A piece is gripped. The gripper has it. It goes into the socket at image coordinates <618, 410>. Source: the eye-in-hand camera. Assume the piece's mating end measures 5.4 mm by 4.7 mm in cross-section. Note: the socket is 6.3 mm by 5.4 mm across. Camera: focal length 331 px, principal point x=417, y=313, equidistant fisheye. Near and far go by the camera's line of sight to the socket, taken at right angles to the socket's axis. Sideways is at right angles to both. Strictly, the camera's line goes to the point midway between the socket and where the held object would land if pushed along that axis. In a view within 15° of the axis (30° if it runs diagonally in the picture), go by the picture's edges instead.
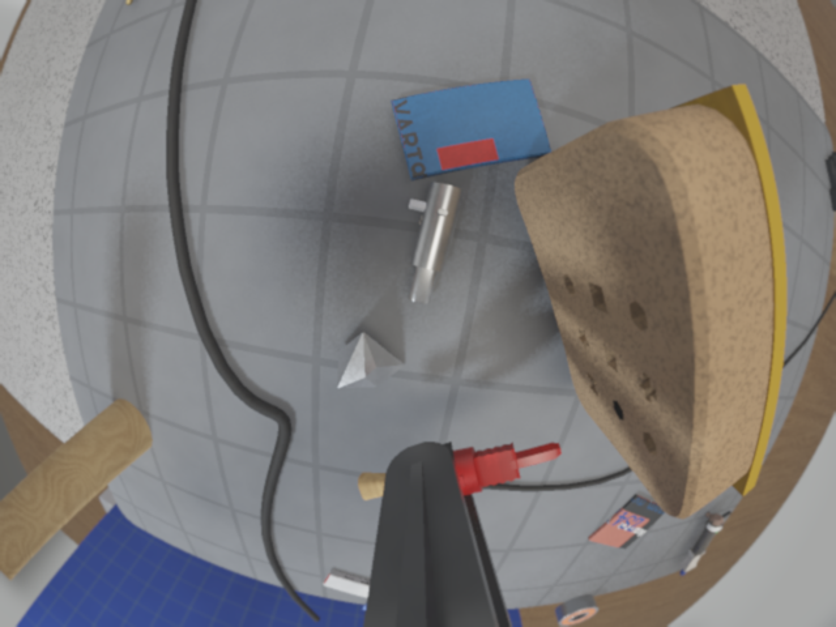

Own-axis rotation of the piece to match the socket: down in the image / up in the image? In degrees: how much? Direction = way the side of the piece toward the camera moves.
Hard to tell from this view: probably between 10° down and 43° down. A closer look or another angle would help.
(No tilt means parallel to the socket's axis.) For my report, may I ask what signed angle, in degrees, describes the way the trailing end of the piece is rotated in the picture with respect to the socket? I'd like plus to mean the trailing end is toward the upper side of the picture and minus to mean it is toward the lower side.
+8°
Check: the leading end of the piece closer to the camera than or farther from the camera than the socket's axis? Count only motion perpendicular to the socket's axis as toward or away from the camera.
farther
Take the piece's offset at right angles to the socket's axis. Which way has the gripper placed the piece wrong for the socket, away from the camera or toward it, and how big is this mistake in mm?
Away from the camera, 8.6 mm.
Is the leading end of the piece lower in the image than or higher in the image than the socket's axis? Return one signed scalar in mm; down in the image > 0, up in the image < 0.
+2.5
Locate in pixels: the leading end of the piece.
x=560, y=448
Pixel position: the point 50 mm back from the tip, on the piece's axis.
x=389, y=483
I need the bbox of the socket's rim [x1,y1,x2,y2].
[613, 400, 623, 420]
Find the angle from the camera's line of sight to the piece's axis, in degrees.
83°
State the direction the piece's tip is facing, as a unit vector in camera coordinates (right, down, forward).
[0.94, -0.27, -0.19]
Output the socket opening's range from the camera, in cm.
9.1 cm
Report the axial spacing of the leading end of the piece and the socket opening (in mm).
16.9 mm
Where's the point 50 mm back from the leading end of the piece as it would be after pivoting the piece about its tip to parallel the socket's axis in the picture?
x=392, y=505
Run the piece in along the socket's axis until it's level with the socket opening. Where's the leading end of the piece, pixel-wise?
x=613, y=423
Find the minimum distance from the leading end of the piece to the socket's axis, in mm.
9.0 mm
